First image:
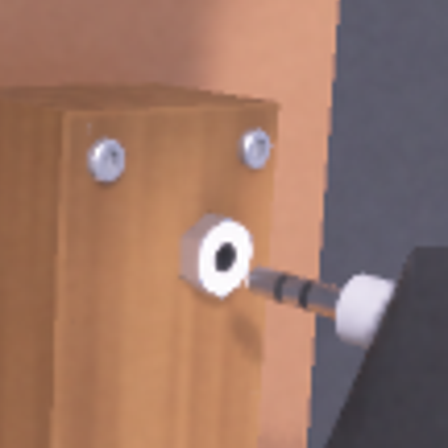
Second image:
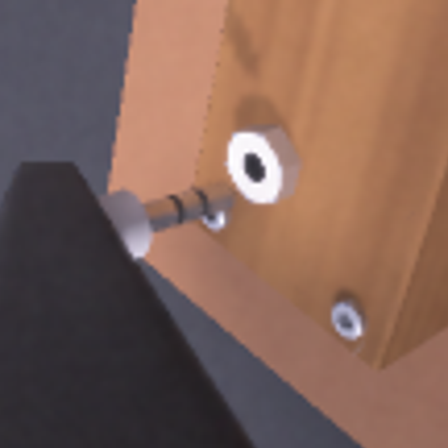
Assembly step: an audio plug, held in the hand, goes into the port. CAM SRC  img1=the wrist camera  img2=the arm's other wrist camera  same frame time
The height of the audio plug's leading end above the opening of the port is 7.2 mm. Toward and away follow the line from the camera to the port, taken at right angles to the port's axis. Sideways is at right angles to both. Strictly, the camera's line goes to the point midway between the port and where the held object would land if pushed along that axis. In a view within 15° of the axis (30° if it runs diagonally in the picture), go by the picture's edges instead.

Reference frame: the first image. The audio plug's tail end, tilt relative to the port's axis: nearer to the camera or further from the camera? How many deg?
6° further

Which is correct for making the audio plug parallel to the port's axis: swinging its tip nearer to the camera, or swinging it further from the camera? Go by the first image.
Further

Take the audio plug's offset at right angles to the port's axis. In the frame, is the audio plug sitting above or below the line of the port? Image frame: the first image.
Below

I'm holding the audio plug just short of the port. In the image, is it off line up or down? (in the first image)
down

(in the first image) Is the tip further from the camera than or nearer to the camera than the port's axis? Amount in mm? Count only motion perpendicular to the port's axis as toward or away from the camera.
2.4 mm nearer

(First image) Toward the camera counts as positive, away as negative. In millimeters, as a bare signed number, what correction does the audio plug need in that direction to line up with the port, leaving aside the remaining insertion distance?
-2.4
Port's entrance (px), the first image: (225, 257)
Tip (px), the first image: (253, 279)
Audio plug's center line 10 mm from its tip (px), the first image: (325, 299)
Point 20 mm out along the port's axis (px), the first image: (355, 291)
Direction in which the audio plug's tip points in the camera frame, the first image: [-0.86, -0.16, 0.49]
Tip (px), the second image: (228, 194)
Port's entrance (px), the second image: (254, 167)
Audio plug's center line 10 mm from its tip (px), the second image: (159, 214)
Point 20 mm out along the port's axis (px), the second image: (128, 224)
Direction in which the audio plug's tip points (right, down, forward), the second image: [0.86, -0.16, 0.49]
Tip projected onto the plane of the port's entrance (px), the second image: (270, 174)
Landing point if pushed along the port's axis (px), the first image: (209, 267)

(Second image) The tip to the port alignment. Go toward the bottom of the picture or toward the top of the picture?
Up

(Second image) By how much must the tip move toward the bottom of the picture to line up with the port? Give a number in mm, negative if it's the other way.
-1.6
